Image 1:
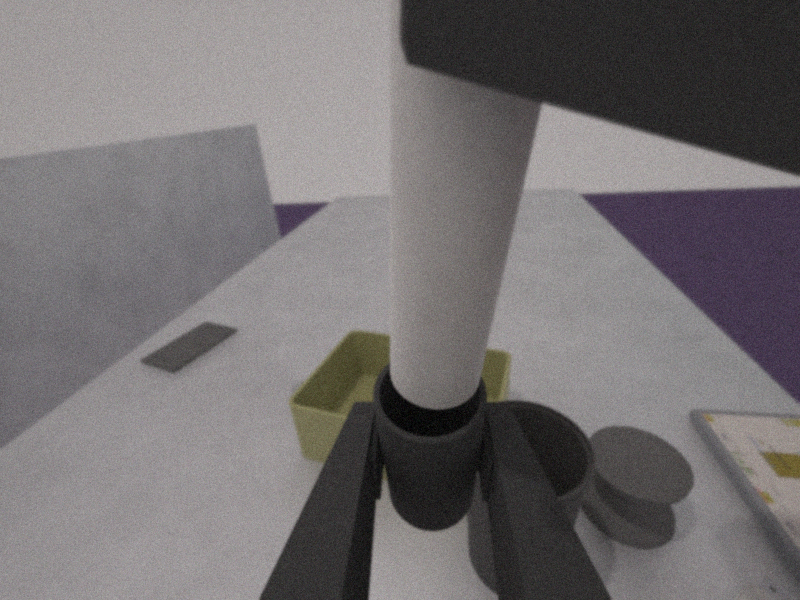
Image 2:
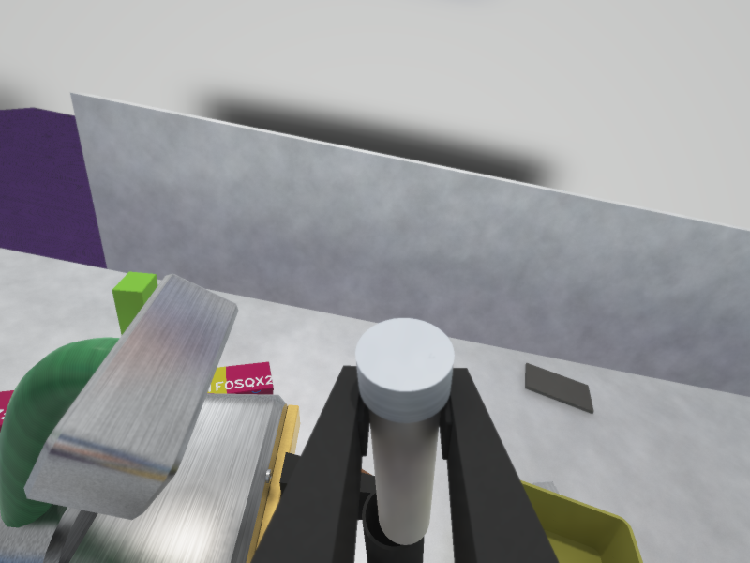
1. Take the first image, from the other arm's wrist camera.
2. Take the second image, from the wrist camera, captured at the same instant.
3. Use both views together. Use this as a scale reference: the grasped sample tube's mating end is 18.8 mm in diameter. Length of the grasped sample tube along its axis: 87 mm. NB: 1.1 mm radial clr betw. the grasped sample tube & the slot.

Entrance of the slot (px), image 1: (429, 391)
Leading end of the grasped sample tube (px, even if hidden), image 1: (434, 373)
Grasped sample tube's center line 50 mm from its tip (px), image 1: (461, 128)
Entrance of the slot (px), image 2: (393, 514)
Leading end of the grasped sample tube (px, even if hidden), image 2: (404, 516)
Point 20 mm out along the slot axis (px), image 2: (392, 484)
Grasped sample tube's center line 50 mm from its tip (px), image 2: (404, 440)
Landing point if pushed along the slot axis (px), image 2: (404, 517)
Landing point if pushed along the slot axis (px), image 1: (434, 376)

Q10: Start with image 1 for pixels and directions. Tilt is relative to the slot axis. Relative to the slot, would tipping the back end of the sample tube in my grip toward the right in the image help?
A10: No

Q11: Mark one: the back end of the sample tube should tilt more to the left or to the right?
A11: left

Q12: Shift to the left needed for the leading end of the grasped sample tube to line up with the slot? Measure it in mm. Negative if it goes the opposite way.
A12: 1

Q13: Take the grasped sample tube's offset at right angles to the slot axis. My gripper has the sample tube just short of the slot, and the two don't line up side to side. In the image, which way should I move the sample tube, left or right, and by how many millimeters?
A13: Left, 1 mm

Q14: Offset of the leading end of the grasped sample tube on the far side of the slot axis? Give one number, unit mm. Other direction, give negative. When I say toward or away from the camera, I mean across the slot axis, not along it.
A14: 4

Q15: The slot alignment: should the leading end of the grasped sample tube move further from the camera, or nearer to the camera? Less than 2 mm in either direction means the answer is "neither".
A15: Nearer

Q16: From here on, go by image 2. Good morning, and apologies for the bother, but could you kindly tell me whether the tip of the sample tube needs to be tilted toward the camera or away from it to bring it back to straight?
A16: Toward

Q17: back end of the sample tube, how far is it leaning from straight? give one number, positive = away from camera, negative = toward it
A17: -4°
